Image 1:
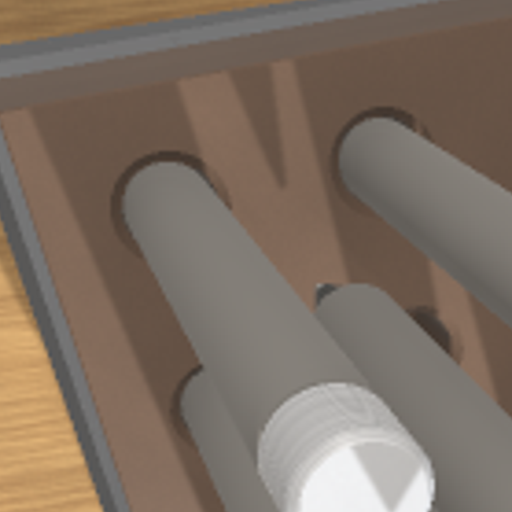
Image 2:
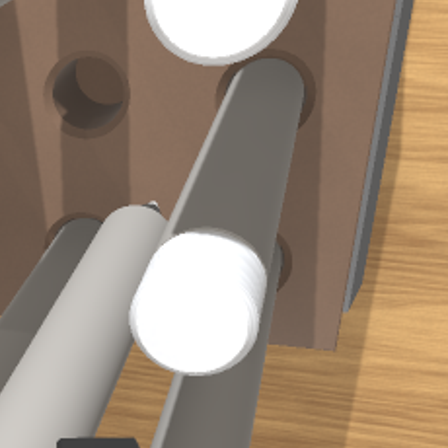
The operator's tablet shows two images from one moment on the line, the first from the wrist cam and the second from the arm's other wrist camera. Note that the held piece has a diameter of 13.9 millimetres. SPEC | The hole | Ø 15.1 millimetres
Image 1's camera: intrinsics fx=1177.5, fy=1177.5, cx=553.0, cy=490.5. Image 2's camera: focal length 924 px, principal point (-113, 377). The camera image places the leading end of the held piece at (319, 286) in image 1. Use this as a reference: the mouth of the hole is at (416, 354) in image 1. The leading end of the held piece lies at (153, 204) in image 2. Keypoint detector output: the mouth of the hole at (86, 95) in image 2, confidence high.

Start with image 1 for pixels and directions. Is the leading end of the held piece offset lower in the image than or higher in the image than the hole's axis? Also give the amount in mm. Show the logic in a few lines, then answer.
Leading end at (319, 286), hole at (416, 354)
Gap along the axis ≈ 7.9 mm
Pushed straight in, it lands at (306, 272)
Its miss has a component of 99.3 px toward the top of the picture
Scale that way ≈ 5.43 px/mm
Offset = 99.3 / 5.43 = 18.3 mm
=> Higher, 18.3 mm

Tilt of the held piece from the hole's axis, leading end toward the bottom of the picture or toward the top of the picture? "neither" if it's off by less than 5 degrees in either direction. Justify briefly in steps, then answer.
Leading end at (319, 286)
50 mm back along its center line: (425, 408)
If it were straight, that would be at (425, 408)
The difference has a component of 0.0 px toward the top of the picture
At about 7.02 px/mm, that's 0.0 / 7.02 = 0.0 mm
Its rear end leans asin(0.0 / 50) = 0° that way
=> neither
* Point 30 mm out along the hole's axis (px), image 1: (478, 421)
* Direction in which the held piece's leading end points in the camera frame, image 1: [-0.43, -0.45, 0.78]
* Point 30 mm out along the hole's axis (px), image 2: (48, 137)
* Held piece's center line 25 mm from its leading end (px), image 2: (130, 251)
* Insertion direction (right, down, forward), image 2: [0.40, -0.49, 0.77]
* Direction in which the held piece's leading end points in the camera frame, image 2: [0.40, -0.49, 0.77]
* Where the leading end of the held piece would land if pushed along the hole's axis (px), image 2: (160, 191)
